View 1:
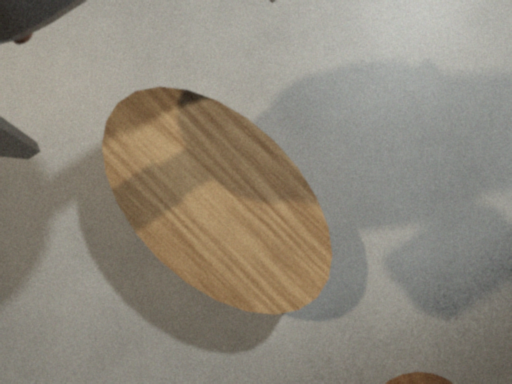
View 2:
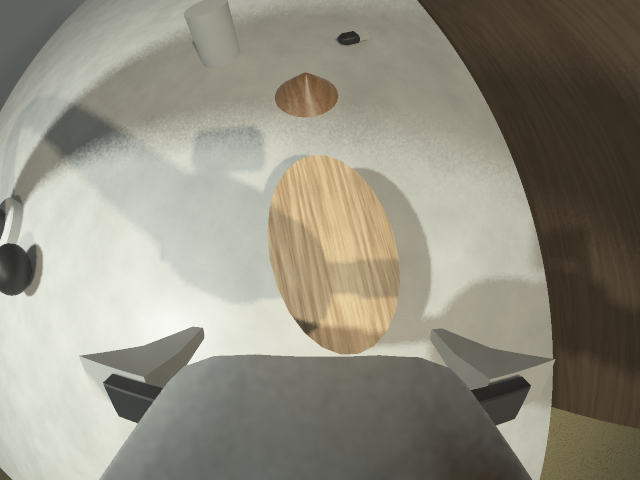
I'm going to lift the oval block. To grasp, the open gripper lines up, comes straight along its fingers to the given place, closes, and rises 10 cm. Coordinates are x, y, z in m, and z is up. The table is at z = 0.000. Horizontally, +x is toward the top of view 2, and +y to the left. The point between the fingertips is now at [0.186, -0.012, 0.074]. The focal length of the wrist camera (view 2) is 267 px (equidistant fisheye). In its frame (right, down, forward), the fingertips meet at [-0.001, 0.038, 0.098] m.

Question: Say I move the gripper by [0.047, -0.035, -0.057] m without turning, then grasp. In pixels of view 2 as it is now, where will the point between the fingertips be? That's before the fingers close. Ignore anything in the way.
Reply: [372, 252]

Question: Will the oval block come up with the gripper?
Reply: No.
